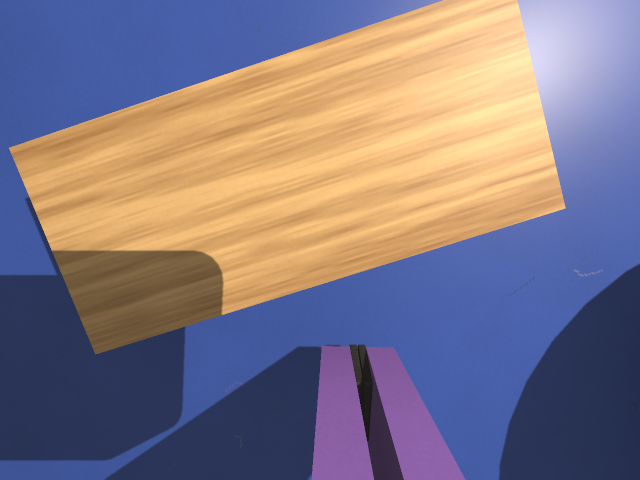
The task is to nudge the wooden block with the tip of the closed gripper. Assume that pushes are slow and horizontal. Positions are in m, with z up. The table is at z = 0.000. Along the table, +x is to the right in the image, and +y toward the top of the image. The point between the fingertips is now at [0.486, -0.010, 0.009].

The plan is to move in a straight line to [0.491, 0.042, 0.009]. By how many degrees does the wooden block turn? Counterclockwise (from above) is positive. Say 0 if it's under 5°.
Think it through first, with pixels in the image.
The push goes from [355, 370] to [381, 163].
In the image, it goes mostly up.
The center of mass is at [294, 180].
The push's line passes right of the center of mass.
Pushing up, right of the center of mass, turns it counterclockwise.
Answer: 30
